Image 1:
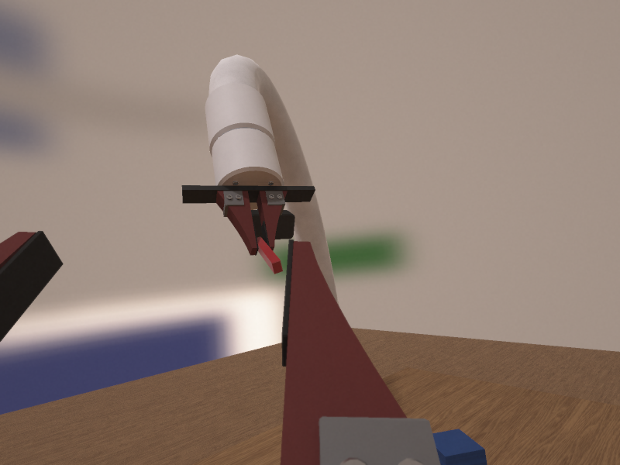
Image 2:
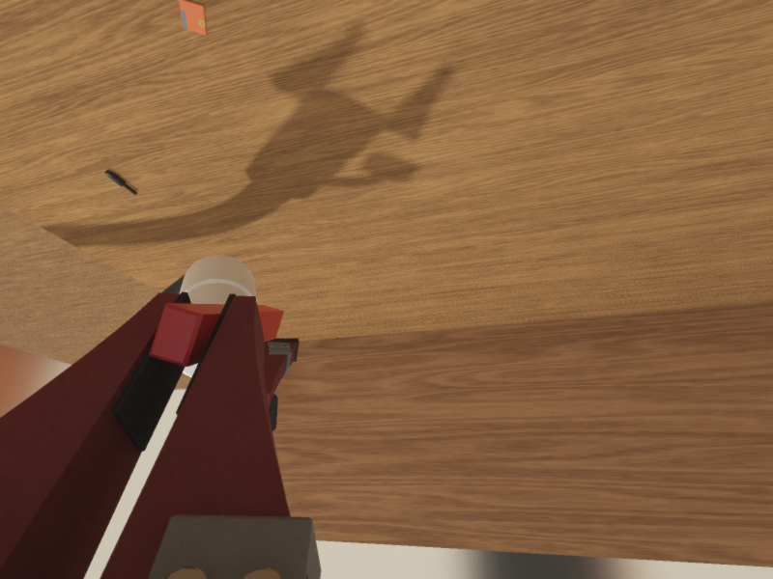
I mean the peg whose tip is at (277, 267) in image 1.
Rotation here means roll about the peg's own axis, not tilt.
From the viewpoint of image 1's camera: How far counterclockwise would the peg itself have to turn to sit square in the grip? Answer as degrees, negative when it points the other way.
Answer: -15

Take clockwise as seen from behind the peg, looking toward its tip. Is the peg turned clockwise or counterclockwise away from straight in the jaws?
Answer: Clockwise

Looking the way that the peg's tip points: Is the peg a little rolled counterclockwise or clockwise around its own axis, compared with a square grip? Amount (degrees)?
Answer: Clockwise, 15 deg
